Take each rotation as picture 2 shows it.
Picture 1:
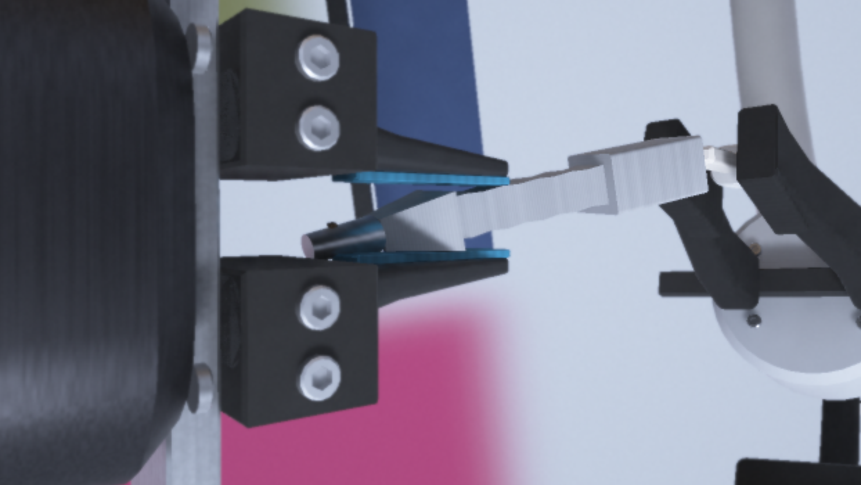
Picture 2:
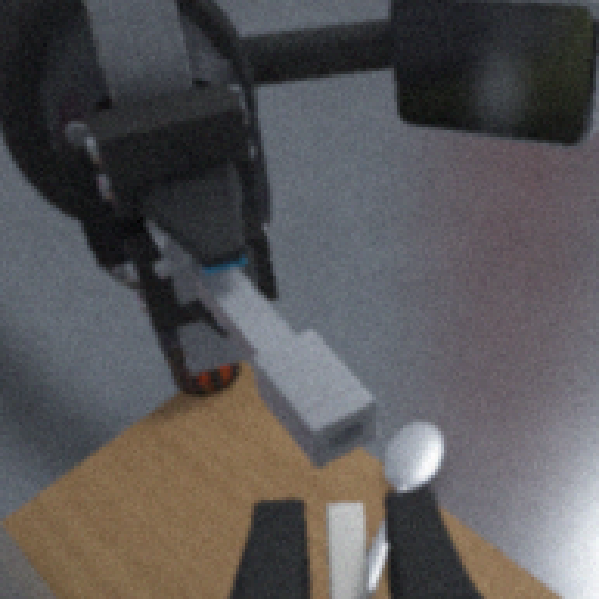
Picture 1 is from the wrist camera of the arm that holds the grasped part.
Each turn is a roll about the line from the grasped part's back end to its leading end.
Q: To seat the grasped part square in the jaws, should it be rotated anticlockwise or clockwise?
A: Clockwise
